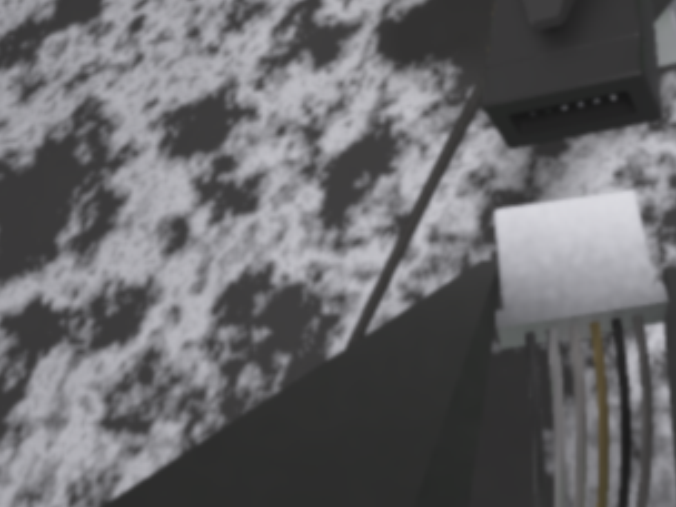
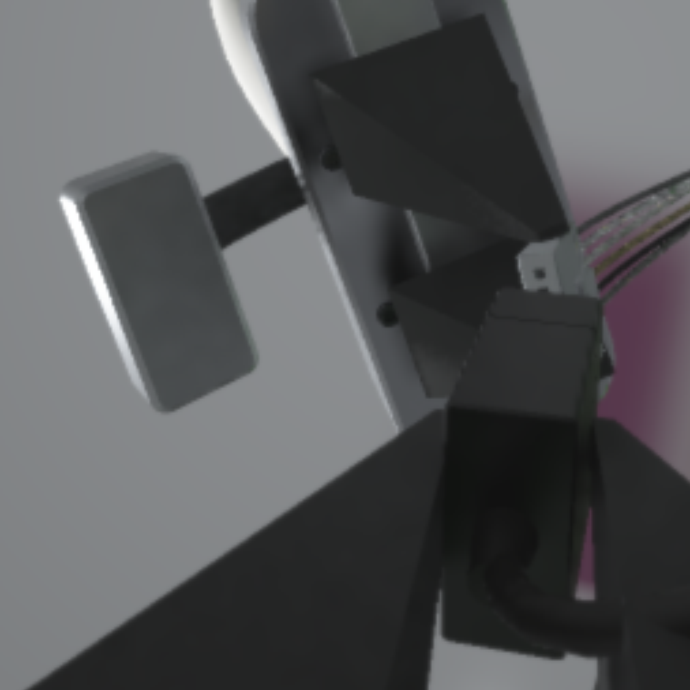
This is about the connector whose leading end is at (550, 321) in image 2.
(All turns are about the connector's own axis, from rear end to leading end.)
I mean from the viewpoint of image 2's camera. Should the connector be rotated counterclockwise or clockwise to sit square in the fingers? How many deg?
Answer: counterclockwise, 3°
